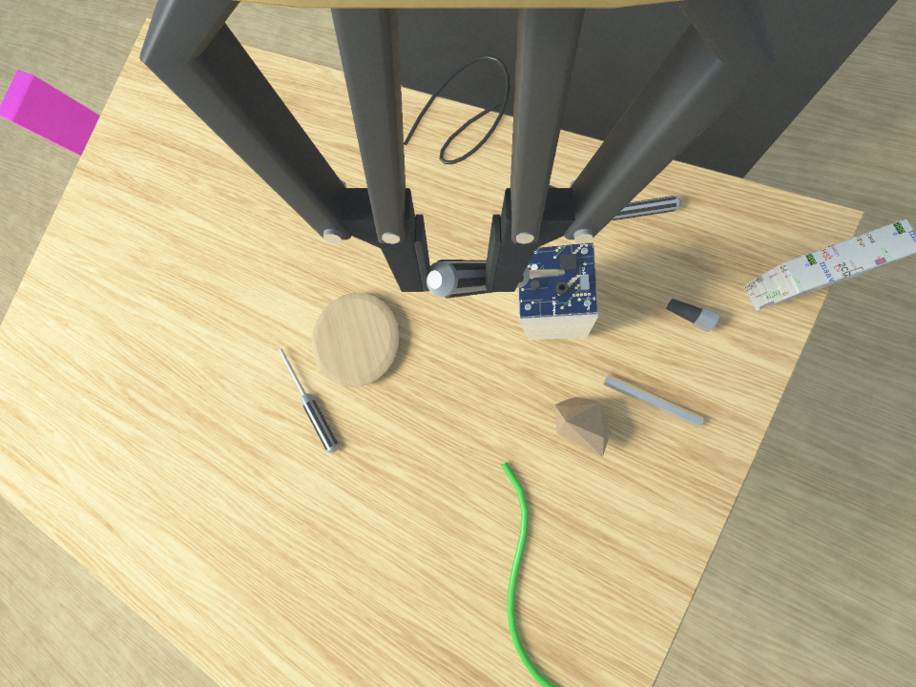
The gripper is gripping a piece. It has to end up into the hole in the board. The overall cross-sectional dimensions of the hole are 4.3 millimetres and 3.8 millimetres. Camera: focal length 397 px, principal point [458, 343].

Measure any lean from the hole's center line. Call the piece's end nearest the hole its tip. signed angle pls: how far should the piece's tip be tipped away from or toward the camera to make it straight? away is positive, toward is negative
-18°

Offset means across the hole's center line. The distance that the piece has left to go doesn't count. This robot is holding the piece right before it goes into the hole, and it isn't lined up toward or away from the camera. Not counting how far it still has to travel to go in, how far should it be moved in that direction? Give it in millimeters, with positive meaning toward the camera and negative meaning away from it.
+4 mm

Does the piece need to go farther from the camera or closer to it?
Closer to the camera, by 4 mm.

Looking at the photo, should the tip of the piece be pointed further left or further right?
It should be pointed further left.

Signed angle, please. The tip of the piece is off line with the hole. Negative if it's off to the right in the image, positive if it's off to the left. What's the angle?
-19°
